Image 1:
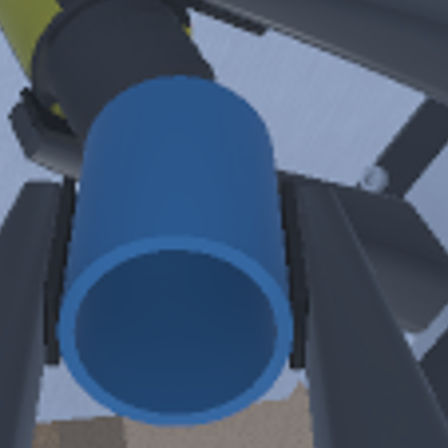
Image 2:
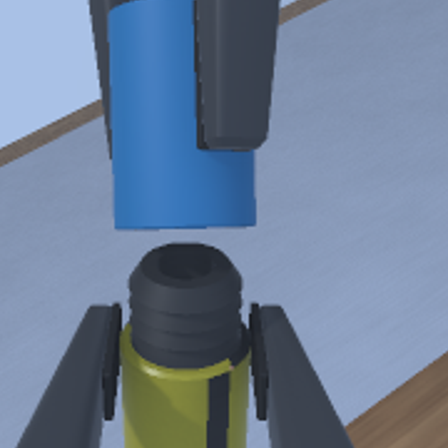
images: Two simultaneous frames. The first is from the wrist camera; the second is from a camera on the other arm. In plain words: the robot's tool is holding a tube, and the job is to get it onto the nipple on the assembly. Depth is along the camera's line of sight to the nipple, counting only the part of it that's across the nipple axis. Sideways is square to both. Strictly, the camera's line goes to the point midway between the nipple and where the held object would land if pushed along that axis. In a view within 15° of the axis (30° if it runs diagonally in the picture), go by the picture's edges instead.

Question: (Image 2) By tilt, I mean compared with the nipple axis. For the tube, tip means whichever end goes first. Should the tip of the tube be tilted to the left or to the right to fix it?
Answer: The tip should be tilted to the left.
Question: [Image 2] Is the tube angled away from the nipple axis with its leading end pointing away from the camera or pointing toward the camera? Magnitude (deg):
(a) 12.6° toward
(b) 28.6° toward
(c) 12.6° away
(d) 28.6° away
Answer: b
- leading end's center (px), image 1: (179, 159)
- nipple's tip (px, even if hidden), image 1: (157, 124)
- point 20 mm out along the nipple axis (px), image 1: (234, 247)
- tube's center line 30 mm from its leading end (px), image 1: (175, 327)
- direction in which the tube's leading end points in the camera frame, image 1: [-0.01, -0.43, 0.90]
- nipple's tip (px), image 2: (185, 264)
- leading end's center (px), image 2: (185, 228)
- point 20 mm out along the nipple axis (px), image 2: (185, 139)
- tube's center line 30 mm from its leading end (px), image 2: (179, 23)
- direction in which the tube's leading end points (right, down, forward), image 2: [0.03, 1.00, 0.02]
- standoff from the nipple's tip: 0.61 cm
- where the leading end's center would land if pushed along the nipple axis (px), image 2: (185, 264)
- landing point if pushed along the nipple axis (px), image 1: (157, 125)
